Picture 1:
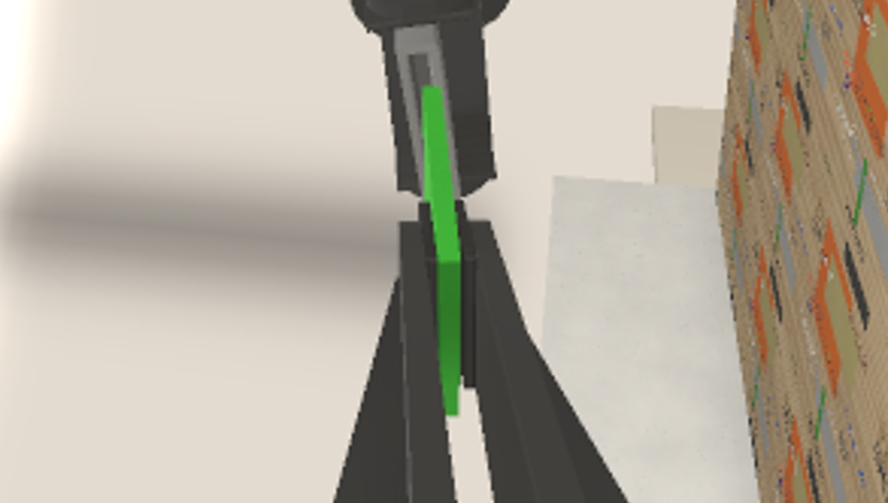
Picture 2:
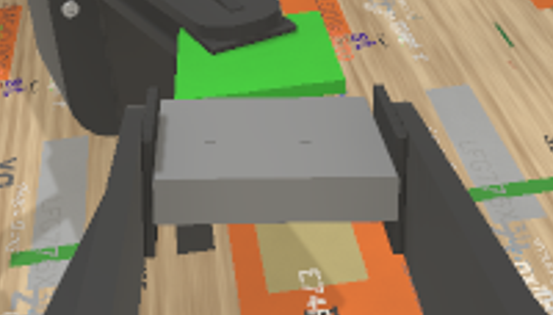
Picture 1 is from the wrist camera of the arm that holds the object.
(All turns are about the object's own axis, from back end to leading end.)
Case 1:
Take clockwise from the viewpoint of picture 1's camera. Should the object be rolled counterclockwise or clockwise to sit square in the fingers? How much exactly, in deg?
1° clockwise
